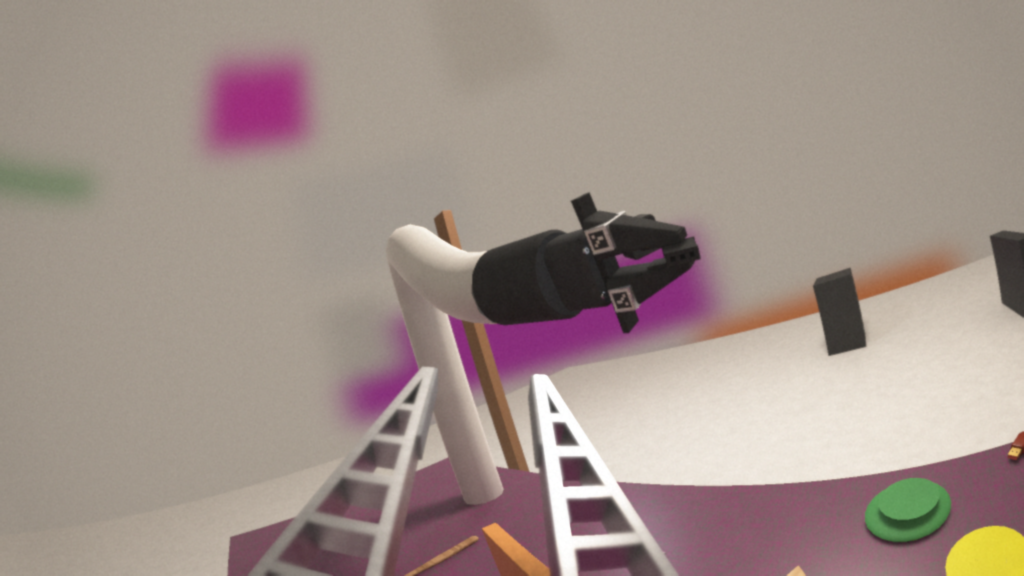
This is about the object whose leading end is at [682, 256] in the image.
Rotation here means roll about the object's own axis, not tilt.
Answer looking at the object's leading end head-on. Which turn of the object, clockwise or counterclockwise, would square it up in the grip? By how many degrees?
Counterclockwise, 6°
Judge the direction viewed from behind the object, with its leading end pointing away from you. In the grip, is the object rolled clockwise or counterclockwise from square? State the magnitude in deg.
Counterclockwise, 6°
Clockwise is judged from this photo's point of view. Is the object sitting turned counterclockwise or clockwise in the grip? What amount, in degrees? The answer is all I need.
Clockwise, 6°
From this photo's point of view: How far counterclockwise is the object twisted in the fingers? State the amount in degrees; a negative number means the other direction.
-6
